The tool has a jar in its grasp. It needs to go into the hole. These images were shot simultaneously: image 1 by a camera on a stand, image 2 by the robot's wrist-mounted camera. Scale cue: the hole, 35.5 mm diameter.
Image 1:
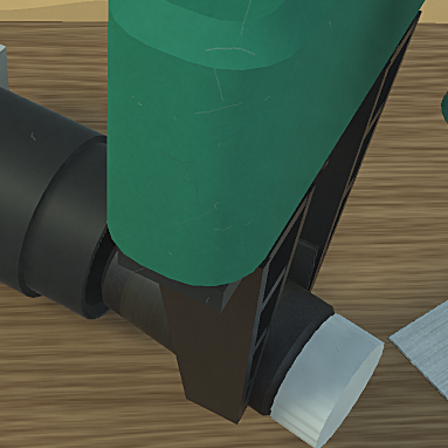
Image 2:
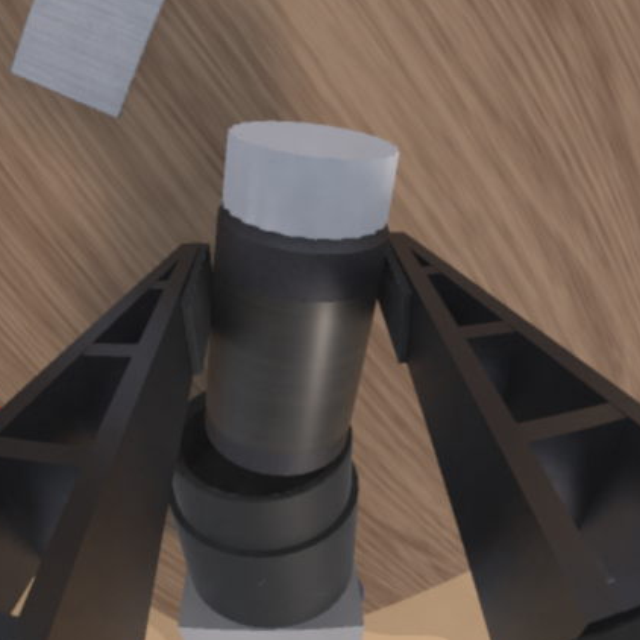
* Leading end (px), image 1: (134, 251)
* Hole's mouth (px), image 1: (127, 245)
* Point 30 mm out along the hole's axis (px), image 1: (232, 297)
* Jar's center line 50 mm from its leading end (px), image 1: (304, 365)
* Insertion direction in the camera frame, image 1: [-0.87, -0.40, 0.29]
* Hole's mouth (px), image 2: (257, 431)
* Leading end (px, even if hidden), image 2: (275, 431)
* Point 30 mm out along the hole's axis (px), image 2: (248, 318)
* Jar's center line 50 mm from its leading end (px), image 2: (305, 208)
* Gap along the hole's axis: 4.5 mm
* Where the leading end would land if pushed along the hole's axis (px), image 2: (276, 446)
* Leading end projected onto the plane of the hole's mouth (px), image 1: (119, 244)
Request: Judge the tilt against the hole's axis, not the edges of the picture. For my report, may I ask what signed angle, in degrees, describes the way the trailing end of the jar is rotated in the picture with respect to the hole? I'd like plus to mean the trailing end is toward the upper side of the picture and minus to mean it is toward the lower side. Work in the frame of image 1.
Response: -7°
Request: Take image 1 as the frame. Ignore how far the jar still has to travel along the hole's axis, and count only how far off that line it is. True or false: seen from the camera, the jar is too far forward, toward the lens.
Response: True
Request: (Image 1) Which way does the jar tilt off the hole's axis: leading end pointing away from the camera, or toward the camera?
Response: Away
